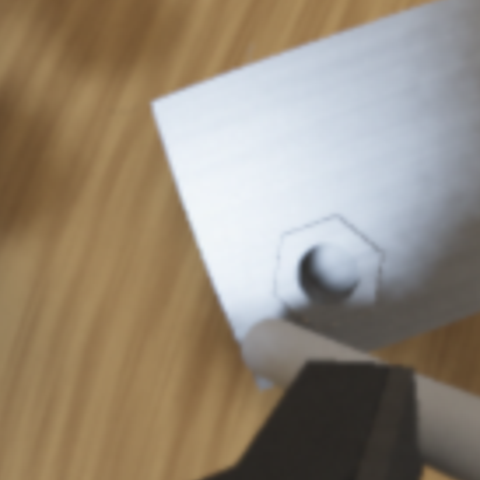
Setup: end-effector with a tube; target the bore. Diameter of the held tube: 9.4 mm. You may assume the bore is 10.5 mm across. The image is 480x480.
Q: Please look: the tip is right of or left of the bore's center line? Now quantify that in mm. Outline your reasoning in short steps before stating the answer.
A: Tip at [269, 347], bore at [327, 274]
Gap along the axis ≈ 9.1 mm
Pushed straight in, it lands at [277, 333]
Its miss has a component of 52.2 px left
Scale that way ≈ 6.04 px/mm
Offset = 52.2 / 6.04 = 8.6 mm
Final answer: Left, 8.6 mm
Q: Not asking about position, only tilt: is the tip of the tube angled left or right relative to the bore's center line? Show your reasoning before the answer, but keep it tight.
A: Tip at [269, 347]
30 mm back along its center line: [376, 398]
If it were straight, that would be at [233, 411]
The difference has a component of 139.5 px right
At about 8.27 px/mm, that's 139.5 / 8.27 = 16.9 mm
Its rear end leans asin(16.9 / 30) = 34° that way, so its tip points left
Final answer: Left
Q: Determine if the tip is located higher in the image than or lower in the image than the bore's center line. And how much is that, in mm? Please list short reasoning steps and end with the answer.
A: Tip at [269, 347], bore at [327, 274]
Gap along the axis ≈ 9.1 mm
Pushed straight in, it lands at [277, 333]
Its miss has a component of 59.2 px down in the image
Scale that way ≈ 6.02 px/mm
Offset = 59.2 / 6.02 = 9.8 mm
Final answer: Lower, 9.8 mm
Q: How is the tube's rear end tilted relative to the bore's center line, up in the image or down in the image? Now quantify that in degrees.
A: 0°
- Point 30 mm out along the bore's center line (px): [308, 313]
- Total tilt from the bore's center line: 34°
